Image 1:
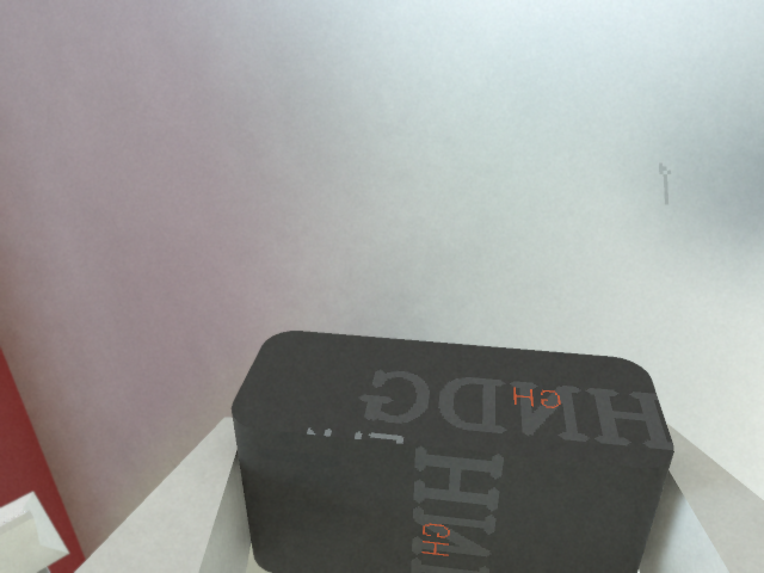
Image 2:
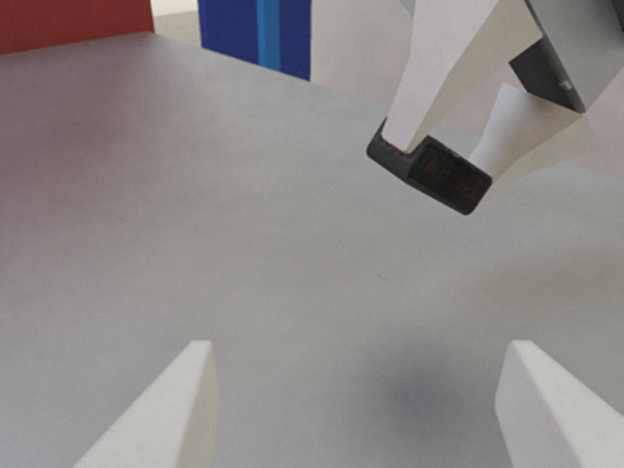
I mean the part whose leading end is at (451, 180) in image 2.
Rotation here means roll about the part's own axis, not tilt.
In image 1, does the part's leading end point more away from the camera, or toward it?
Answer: away
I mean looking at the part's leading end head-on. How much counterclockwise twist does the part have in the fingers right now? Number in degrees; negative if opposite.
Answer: 8
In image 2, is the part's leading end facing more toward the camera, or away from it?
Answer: toward
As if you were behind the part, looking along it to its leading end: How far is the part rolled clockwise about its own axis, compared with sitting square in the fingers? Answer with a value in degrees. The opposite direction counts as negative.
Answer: 8
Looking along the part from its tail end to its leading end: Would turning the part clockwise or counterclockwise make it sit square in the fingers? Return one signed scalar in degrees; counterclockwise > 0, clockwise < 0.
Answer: 8
